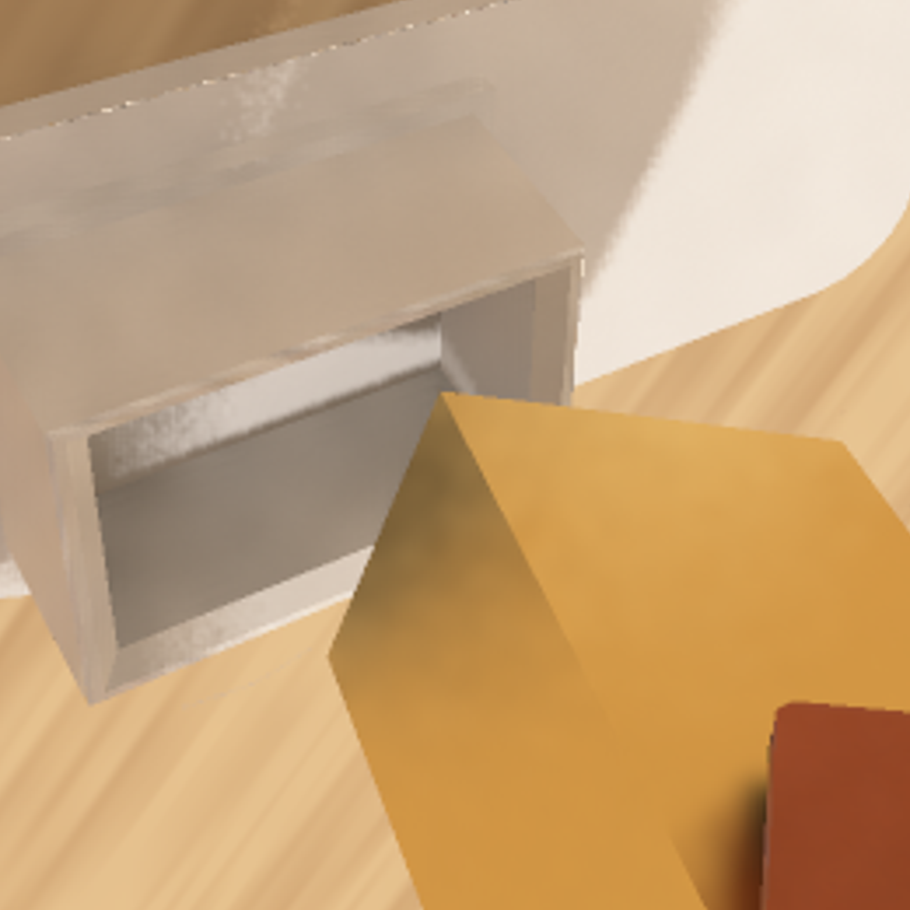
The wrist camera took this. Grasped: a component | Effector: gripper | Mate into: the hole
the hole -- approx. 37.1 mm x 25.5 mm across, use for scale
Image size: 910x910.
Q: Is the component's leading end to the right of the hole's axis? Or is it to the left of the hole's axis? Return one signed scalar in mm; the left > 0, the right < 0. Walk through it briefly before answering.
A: Leading end at (592, 541), hole at (339, 477)
Gap along the axis ≈ 15.7 mm
Pushed straight in, it lands at (497, 414)
Its miss has a component of 166.1 px to the right
Scale that way ≈ 12.45 px/mm
Offset = 166.1 / 12.45 = 13.3 mm
Answer: -13.3

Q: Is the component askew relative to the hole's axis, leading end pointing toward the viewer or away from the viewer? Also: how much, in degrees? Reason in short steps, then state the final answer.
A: If it were straight, the component would be seen about 58° from end-on
It's seen about 45° from end-on
Its back end leans 58 - 45 = 13° toward the viewer, so its leading end points away from the viewer
Answer: away, 13°

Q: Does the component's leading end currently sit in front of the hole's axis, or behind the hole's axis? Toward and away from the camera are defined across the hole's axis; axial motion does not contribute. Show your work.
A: Leading end at (592, 541), hole at (339, 477)
Gap along the axis ≈ 15.7 mm
Pushed straight in, it lands at (497, 414)
Its miss has a component of 37.9 px away from the viewer
Scale that way ≈ 7.28 px/mm
Offset = 37.9 / 7.28 = 5.2 mm
Answer: behind

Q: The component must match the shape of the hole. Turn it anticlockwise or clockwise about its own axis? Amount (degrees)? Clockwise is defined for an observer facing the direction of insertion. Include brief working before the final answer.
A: Across its leading end, its midline runs from (380, 524) to (779, 557)
Matched to the hole, that would run from (366, 603) to (799, 485)
So it's rolled about 24° clockwise
Answer: anticlockwise, 24°

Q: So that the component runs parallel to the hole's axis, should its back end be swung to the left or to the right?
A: right
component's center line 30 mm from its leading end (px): (743, 813)
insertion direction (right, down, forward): [-0.57, -0.59, 0.57]
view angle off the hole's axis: 53°
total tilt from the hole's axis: 14°
